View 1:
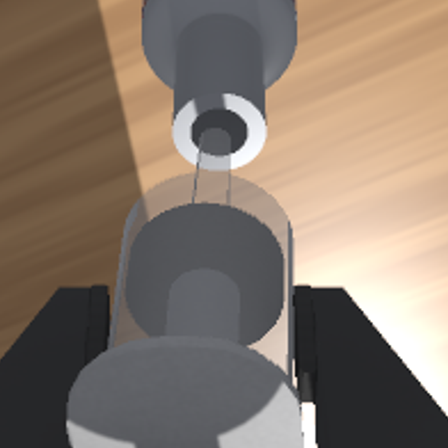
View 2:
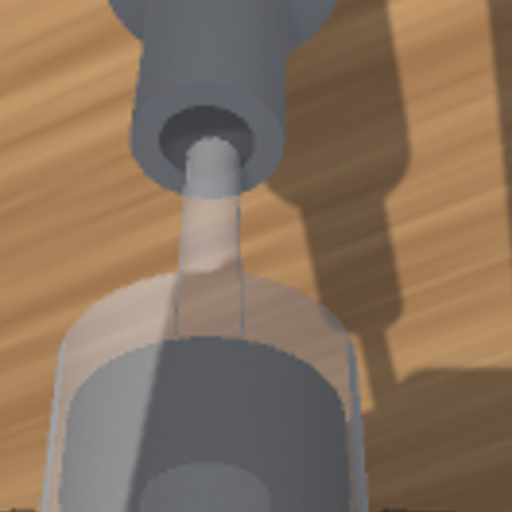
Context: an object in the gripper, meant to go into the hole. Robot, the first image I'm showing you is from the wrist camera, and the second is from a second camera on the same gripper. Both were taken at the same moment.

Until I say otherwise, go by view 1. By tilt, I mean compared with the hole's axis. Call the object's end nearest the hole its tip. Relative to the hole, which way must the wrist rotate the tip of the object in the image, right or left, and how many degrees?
Left, 2 degrees
